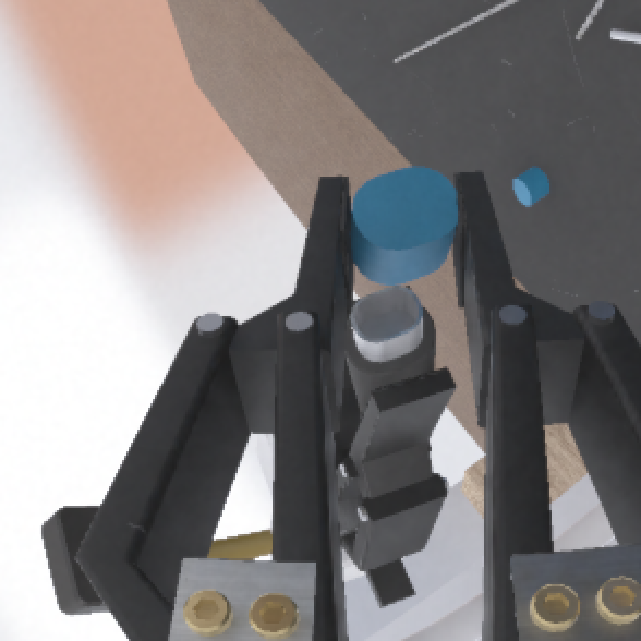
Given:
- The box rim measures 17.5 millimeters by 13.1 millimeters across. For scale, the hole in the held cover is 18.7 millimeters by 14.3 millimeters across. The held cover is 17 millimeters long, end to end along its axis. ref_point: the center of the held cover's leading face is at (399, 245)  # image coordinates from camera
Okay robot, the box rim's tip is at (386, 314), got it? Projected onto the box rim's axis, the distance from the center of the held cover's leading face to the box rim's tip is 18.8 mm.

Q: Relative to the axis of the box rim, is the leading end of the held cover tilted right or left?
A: left
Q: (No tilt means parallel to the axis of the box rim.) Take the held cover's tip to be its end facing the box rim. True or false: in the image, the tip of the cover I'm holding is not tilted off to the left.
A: False
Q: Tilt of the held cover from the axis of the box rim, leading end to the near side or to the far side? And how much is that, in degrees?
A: far side, 2°
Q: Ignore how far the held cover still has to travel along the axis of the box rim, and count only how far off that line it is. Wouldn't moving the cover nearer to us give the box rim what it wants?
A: Yes
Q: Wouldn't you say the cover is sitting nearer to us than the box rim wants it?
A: No
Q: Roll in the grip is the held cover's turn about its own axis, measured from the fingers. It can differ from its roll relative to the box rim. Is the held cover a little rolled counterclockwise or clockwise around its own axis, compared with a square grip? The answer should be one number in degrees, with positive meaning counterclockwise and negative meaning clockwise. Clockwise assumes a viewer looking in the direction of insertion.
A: +21
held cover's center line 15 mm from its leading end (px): (406, 212)
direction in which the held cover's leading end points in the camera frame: [-0.08, 0.53, 0.84]
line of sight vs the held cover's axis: 28°
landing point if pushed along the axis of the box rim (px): (402, 282)
